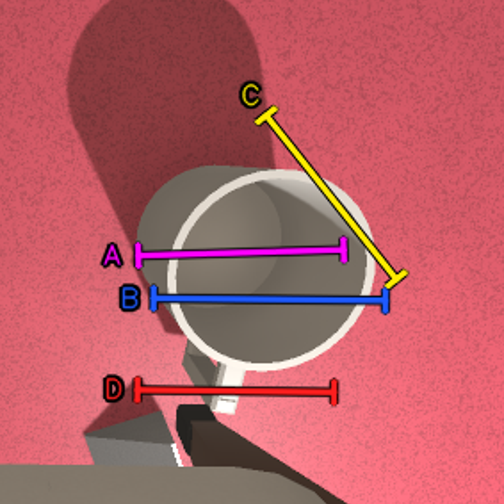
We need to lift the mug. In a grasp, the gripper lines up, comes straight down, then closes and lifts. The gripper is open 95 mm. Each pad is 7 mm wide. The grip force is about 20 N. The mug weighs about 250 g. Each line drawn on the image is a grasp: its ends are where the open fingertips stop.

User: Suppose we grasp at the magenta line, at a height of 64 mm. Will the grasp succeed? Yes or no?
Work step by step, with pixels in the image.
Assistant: Open fingertips: (138, 255) and (343, 249)
Way in: clear.
The fingers overlap it by 30 mm from their tips.
Width at the pads: 84 mm
Once gripped, the pads press on it about 10° from head-on.
Weight: about 250 g
Center of mass: (228, 263), 10 mm horizontally from the middle of where it's gripped
The pads can hold that.
Answer: Yes
